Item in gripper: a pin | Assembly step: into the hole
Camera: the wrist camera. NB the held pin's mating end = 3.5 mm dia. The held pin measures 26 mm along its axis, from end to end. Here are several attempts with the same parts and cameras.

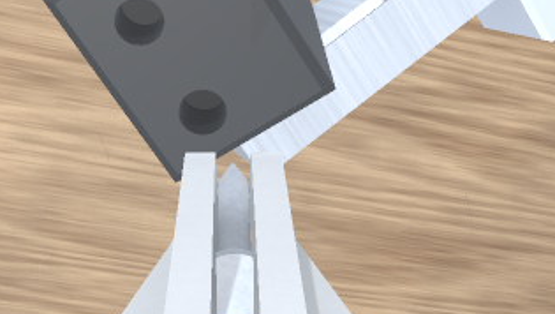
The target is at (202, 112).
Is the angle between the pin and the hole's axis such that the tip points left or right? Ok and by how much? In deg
0.2° left

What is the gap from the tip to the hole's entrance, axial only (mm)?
9.9

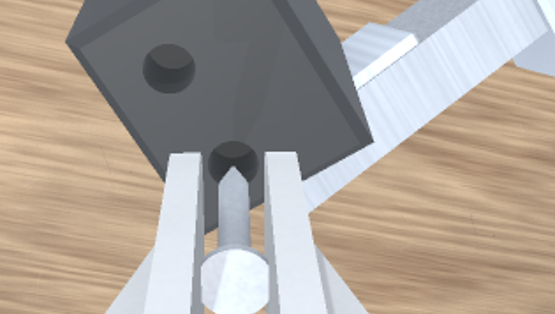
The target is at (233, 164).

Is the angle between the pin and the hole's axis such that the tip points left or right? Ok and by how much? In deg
0.0°

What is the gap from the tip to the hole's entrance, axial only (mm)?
1.1

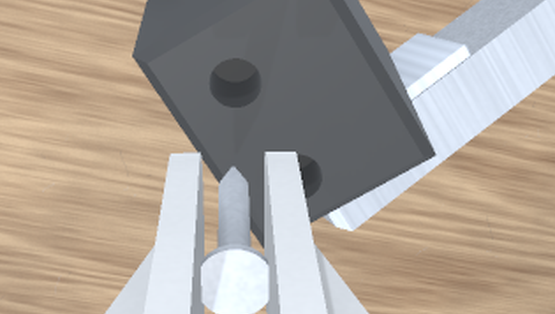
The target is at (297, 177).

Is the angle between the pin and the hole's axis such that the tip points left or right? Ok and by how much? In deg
0.0°

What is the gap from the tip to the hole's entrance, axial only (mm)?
1.3

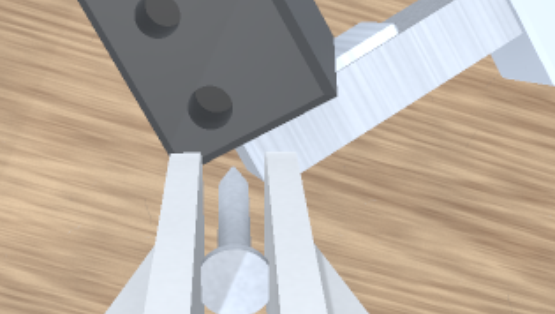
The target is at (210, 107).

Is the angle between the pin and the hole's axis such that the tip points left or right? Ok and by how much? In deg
6.7° left

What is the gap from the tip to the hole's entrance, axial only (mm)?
17.3

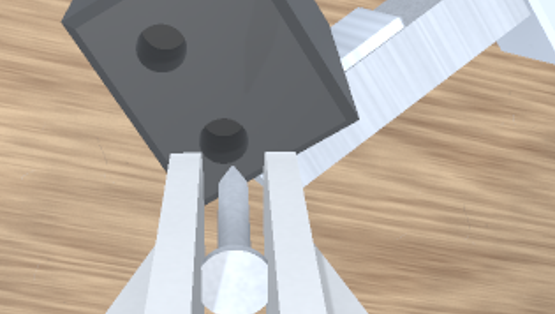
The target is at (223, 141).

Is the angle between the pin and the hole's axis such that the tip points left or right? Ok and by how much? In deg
0.0°

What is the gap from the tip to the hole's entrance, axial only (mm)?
6.1

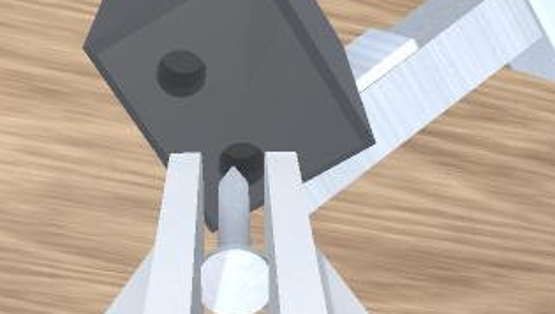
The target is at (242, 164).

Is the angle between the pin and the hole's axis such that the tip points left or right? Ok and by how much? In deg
0.0°

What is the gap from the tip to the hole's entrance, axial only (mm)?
6.8

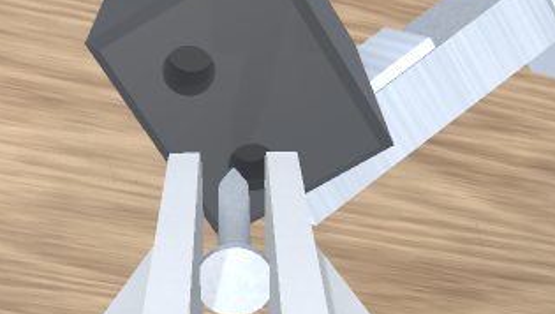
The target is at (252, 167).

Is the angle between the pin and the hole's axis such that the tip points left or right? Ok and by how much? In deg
0.0°

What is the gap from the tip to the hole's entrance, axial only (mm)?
0.4

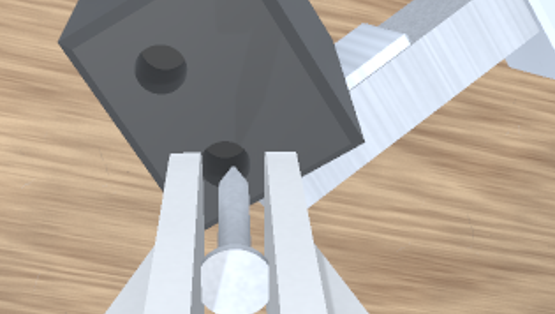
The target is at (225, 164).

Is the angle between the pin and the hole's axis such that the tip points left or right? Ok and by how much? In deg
0.0°

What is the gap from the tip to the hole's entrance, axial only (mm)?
1.7
